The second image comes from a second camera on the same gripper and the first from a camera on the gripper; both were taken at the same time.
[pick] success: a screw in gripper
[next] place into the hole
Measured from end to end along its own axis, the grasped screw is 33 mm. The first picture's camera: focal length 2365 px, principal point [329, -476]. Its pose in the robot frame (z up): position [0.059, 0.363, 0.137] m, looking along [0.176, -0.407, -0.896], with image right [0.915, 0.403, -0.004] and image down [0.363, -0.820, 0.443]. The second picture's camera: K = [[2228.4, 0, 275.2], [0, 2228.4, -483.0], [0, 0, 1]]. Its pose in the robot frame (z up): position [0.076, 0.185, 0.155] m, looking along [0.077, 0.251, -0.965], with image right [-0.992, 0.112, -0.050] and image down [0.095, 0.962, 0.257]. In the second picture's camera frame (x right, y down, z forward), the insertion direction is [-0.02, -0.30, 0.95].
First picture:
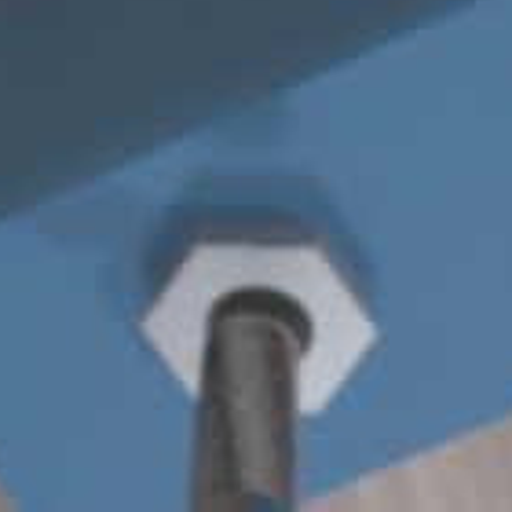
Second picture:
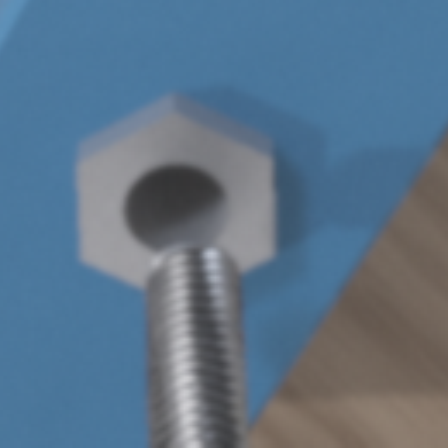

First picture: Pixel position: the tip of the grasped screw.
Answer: [250, 355]
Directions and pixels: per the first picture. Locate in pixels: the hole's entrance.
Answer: [258, 330]
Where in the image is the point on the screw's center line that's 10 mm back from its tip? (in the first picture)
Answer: [245, 461]
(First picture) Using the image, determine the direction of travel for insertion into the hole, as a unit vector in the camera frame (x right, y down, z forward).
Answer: [0.05, -0.38, 0.93]
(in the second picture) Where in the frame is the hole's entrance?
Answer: [176, 210]
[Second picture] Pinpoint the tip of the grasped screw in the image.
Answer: [193, 275]
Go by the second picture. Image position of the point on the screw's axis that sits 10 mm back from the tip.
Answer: [197, 403]
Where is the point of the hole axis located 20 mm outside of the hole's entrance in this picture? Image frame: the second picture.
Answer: [169, 425]
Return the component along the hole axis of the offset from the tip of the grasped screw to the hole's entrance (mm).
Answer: 4.4 mm
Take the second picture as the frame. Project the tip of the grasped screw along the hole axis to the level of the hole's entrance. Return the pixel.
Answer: [194, 232]
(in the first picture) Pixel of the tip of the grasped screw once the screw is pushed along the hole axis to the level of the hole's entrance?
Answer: [256, 304]
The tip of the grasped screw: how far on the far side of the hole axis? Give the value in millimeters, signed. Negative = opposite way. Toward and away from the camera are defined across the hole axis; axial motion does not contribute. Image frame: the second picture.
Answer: 1.6
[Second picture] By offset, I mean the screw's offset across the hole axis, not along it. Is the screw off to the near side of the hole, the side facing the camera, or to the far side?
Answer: far
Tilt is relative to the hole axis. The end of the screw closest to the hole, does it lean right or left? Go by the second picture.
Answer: It leans left.
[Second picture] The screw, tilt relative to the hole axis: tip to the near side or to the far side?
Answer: Near side
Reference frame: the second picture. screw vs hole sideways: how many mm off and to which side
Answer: 1.2 mm, right
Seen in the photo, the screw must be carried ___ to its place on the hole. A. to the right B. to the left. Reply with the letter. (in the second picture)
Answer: B
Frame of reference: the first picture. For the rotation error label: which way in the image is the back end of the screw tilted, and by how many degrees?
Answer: Right, 1.8°
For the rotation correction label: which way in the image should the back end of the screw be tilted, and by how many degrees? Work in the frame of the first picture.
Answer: Left, 1.8°
